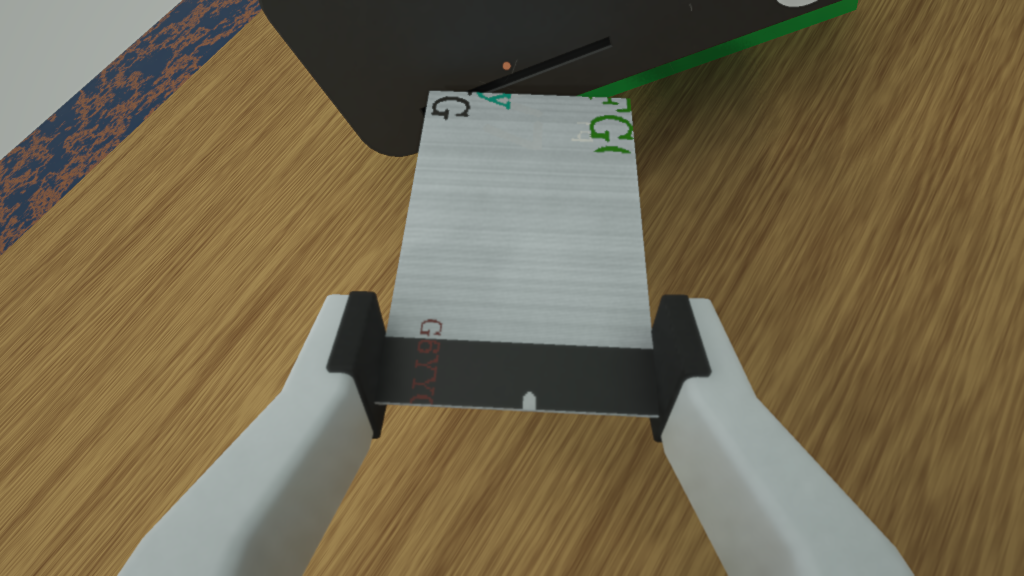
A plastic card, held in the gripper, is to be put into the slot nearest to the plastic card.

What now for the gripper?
Tilt the plastic card's rear end 8° to the right and 5° nearer to the camera, pivoting on its leading end. Turn it 20° anticlockwise, as seen from its rear end. Move the plastic card 4.0 mm to the left and 0.8 mm nearer to the camera. Then push it straight in.

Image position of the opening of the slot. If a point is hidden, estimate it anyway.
(512, 78)

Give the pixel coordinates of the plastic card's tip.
(529, 95)

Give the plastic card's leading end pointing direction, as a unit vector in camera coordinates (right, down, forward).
[0.05, -0.87, 0.48]

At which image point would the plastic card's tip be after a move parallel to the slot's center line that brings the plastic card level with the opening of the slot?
(526, 78)

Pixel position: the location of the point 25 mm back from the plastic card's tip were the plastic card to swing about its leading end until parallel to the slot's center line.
(539, 158)
